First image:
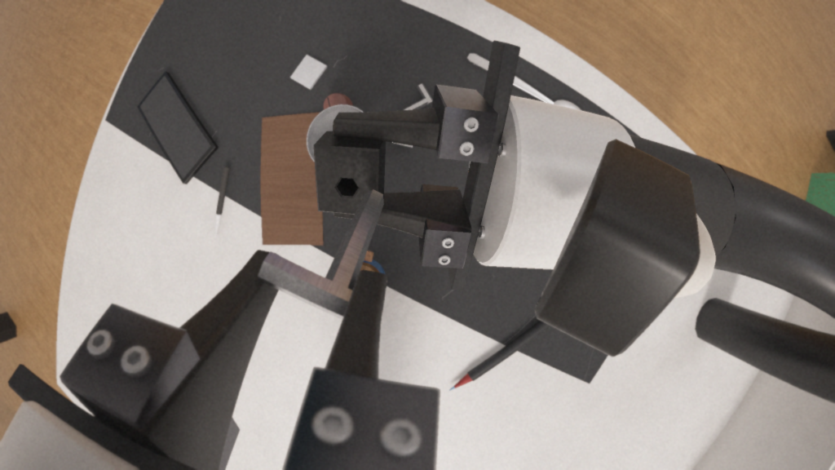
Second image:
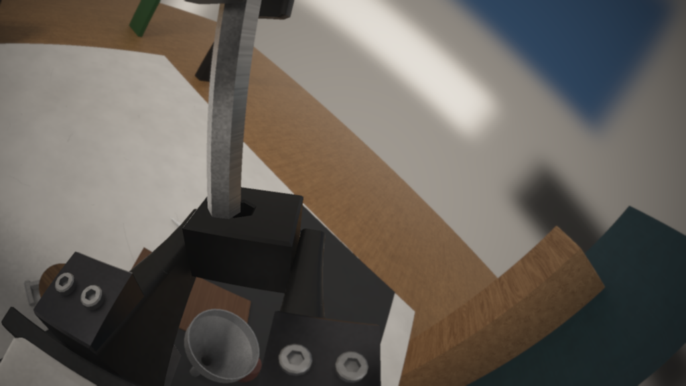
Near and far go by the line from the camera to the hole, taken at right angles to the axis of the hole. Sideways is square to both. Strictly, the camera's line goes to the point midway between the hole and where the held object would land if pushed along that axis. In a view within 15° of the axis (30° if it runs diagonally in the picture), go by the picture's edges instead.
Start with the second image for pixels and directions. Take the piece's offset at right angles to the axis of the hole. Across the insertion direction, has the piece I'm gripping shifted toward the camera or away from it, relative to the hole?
It has shifted toward the camera.
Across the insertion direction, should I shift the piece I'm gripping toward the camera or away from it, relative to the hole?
I should shift it away from the camera.
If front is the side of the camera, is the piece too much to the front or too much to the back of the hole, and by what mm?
Too much to the front, 10.1 mm.
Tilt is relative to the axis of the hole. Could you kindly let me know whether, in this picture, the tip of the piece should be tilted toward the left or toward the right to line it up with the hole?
The tip should be tilted toward the right.
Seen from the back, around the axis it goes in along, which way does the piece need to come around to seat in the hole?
Counterclockwise
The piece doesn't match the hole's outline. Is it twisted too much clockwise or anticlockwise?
clockwise
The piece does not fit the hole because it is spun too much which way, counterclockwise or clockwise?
clockwise
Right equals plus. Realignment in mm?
3.6 mm
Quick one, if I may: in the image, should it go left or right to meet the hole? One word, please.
right
